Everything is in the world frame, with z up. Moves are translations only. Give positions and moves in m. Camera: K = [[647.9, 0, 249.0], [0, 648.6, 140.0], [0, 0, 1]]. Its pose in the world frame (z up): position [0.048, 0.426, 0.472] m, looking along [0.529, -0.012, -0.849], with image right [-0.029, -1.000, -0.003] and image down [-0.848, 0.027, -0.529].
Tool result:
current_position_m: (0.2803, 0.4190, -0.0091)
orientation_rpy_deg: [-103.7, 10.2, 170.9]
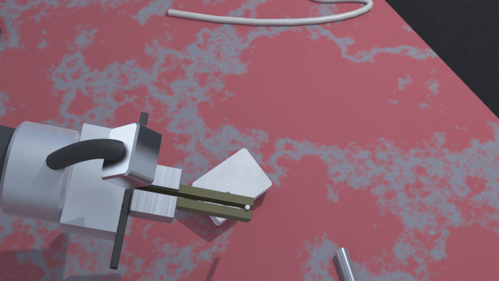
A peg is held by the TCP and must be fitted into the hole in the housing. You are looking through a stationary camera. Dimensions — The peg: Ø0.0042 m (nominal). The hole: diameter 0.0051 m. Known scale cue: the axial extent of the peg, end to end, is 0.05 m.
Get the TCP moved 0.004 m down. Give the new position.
(0.2803, 0.4190, -0.0131)
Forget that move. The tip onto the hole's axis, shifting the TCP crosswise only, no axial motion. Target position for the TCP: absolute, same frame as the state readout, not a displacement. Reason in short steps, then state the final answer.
Now at (0.2803, 0.4190, -0.0091)
Move by (0.0259, 0.0057, 0.0072)
x: 0.2803 + 0.0259 = 0.3062
y: 0.4190 + 0.0057 = 0.4247
z: -0.0091 + 0.0072 = -0.0019
=> (0.3062, 0.4247, -0.0019)
